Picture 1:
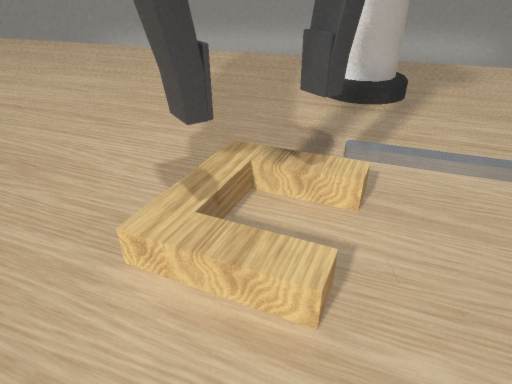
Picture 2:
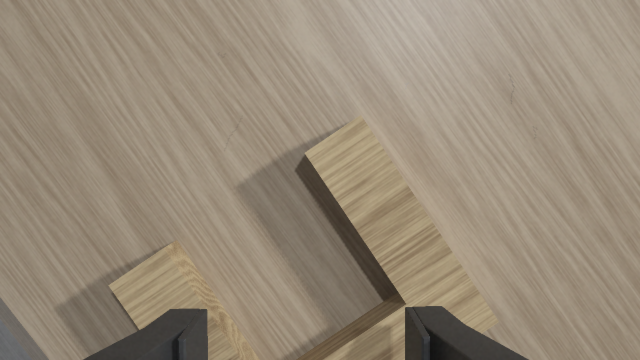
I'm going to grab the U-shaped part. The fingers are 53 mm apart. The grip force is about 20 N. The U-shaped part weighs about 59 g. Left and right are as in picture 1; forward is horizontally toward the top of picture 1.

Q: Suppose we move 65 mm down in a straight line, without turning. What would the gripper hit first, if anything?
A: The U-shaped part
